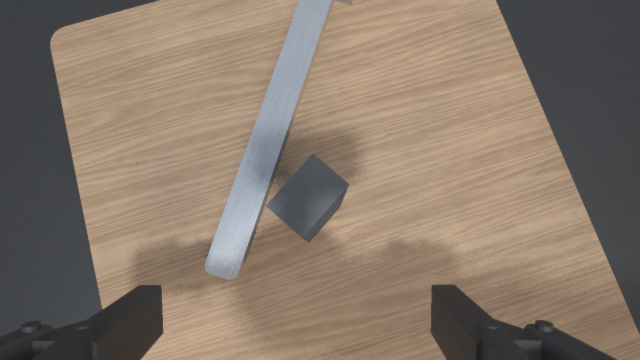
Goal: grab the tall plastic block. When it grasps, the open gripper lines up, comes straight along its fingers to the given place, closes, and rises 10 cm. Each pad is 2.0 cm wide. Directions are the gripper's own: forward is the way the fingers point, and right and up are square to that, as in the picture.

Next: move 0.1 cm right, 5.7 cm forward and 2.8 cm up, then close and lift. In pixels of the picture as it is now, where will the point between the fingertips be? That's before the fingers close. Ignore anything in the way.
(305, 214)

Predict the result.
It's held firmly, and lifts cleanly.
